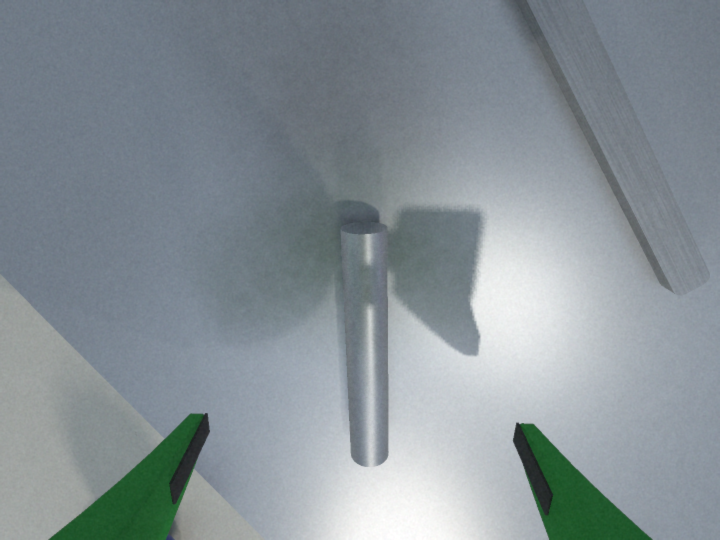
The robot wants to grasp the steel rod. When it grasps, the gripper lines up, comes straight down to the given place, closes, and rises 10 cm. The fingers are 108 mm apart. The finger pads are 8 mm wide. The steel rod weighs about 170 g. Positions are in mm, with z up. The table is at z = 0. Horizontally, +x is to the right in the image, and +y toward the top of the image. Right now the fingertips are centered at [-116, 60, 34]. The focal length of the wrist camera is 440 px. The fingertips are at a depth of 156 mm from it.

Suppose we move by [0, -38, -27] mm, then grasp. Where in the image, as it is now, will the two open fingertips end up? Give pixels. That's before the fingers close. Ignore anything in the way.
[239, 450] and [482, 458]

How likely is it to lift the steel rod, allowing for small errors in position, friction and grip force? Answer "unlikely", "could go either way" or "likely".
could go either way

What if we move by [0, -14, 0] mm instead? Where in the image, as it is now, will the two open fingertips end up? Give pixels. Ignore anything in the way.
[213, 453] and [509, 462]
